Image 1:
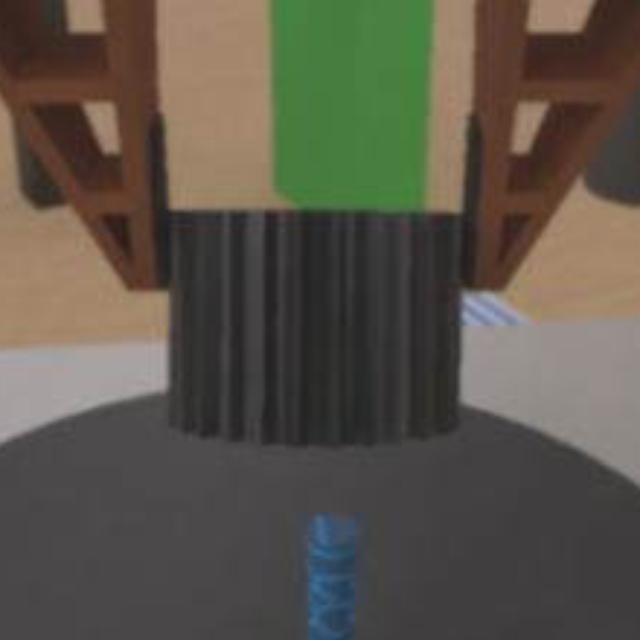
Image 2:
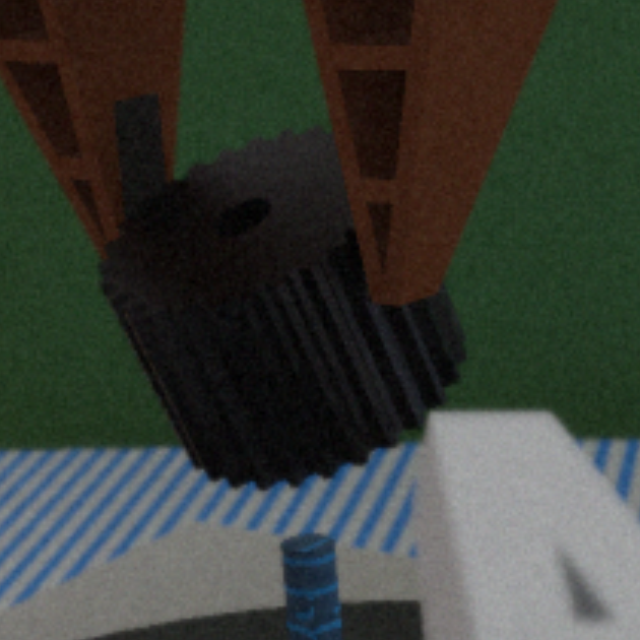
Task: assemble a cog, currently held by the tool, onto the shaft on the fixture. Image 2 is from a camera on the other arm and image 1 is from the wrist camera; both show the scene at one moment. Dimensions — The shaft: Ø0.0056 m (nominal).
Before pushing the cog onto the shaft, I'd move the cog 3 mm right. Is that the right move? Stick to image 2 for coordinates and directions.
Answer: No. That move goes the wrong way. Tilt the cog's back end 17° right and 19° farther from the camera, pivoting on its leading end. Shift the cog 3 mm left. Then slide it straight on.
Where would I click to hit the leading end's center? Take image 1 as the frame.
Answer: [314, 420]
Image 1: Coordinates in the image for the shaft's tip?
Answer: [332, 530]
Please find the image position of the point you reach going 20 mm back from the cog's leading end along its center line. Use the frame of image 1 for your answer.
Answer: [315, 230]
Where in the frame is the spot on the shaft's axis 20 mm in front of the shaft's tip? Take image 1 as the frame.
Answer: [333, 379]
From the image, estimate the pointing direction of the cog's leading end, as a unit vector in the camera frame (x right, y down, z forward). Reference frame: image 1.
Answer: [-0.01, 1.00, 0.01]
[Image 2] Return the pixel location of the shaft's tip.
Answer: [307, 542]
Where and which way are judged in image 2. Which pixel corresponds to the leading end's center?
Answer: [322, 391]
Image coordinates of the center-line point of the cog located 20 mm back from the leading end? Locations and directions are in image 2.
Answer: [249, 233]
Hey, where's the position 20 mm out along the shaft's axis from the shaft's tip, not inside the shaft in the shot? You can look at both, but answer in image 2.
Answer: [293, 356]
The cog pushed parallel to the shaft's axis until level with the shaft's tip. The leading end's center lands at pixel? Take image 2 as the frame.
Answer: [333, 540]
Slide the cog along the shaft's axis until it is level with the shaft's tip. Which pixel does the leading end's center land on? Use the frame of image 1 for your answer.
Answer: [314, 540]
